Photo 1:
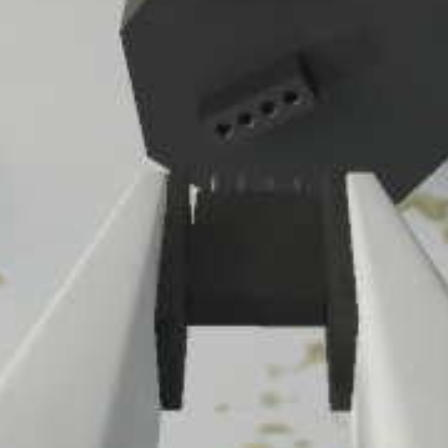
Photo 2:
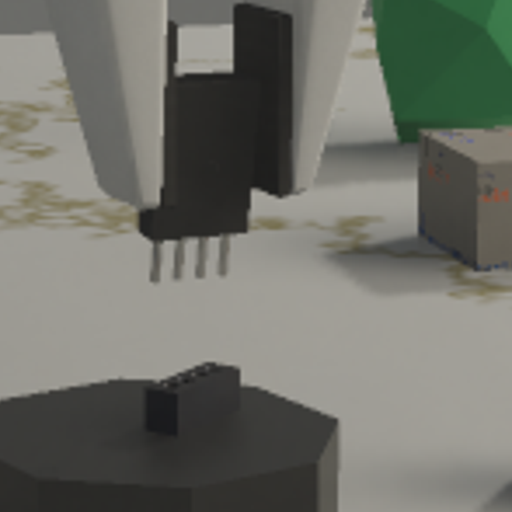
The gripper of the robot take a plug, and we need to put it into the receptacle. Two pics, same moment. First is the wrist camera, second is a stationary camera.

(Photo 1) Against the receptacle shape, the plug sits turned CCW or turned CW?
CW
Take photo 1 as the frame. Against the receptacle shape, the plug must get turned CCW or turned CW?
CCW
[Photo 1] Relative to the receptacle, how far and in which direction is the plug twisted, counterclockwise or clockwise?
It's twisted 30° clockwise.
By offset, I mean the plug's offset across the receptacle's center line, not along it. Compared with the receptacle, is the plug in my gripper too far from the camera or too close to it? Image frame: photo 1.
It's too far from the camera.
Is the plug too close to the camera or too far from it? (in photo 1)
Too far
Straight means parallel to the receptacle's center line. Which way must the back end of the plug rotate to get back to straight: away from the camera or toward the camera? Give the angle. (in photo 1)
Away from the camera, 8°
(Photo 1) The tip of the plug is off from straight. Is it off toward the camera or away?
away
